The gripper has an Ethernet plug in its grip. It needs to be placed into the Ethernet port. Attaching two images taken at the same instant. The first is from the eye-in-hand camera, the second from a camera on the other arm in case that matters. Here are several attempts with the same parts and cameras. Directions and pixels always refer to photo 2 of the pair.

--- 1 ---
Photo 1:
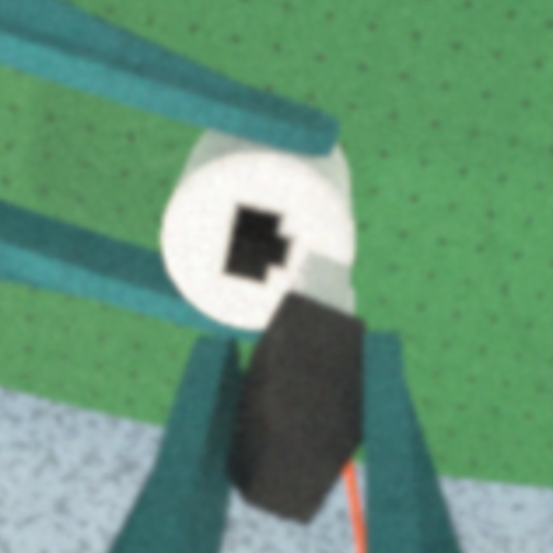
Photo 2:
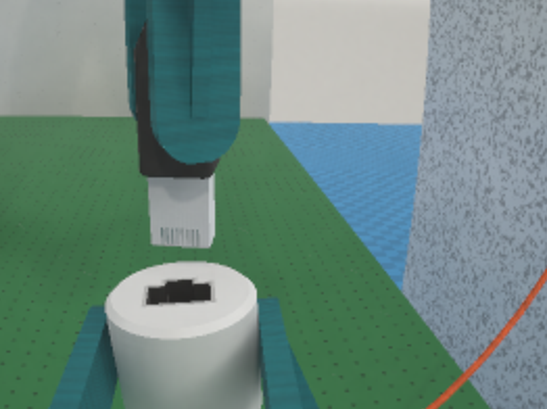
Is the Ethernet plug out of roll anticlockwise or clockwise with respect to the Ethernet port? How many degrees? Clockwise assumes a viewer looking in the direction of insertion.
Clockwise, 11.2 degrees
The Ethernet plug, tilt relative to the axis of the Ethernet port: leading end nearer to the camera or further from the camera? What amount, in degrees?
Further, 2.1 degrees
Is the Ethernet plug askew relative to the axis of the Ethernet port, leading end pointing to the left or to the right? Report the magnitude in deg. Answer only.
Left, 2.8 degrees
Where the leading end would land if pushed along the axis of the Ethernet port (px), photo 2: [187, 270]

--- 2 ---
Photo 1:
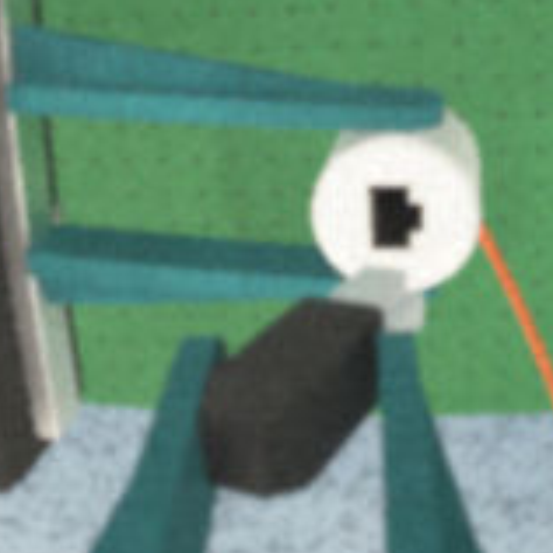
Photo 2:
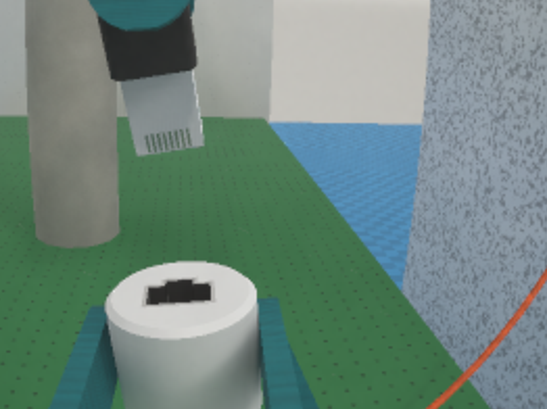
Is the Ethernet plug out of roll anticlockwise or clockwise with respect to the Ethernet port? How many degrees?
0.0 degrees
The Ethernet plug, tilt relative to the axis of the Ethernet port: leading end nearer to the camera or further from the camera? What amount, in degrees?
Further, 16.0 degrees
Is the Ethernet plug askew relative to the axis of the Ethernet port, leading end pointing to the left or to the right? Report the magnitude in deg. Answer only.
Right, 5.6 degrees
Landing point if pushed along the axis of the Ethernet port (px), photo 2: [185, 288]

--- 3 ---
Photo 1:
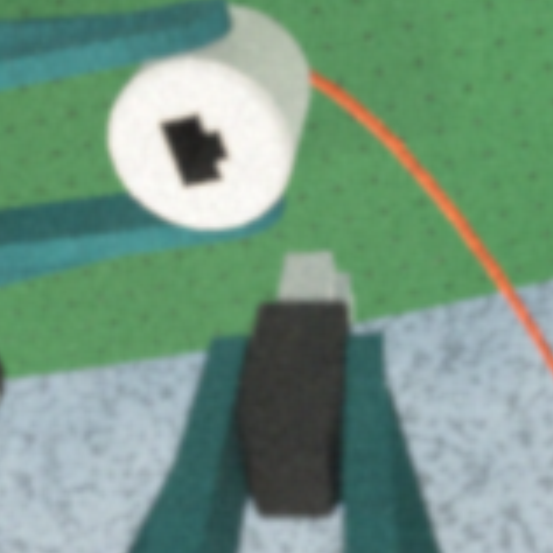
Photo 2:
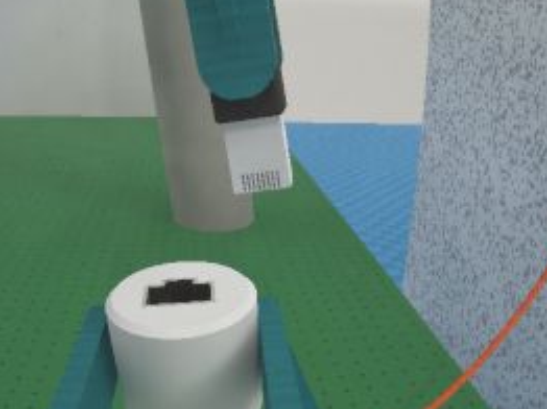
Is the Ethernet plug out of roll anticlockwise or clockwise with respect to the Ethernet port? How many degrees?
Clockwise, 12.4 degrees
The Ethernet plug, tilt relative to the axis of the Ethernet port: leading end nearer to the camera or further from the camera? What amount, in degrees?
Nearer, 4.6 degrees
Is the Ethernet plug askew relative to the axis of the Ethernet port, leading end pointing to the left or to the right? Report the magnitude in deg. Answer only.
Right, 5.9 degrees
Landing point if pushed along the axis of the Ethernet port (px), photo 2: [267, 252]

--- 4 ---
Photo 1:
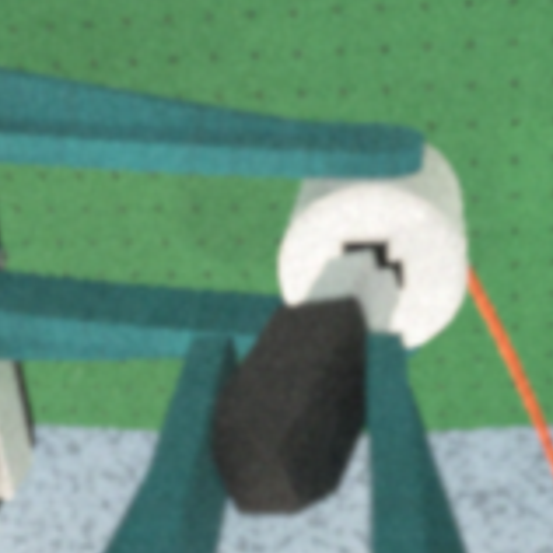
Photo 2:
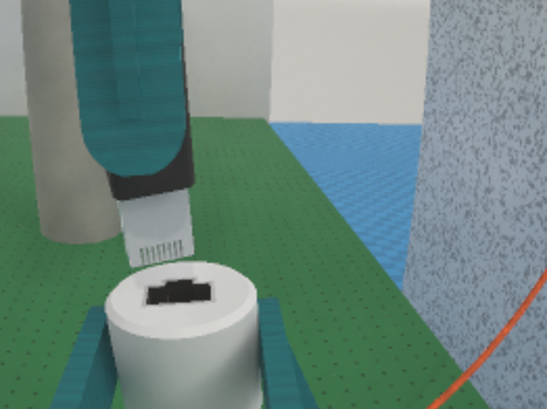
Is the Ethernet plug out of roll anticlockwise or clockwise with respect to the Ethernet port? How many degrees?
Anticlockwise, 14.0 degrees
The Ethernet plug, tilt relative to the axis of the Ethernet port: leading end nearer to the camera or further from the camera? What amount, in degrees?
Further, 10.7 degrees
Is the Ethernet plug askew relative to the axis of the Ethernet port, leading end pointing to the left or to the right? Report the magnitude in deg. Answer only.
Right, 1.1 degrees
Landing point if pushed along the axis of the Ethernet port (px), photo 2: [164, 295]
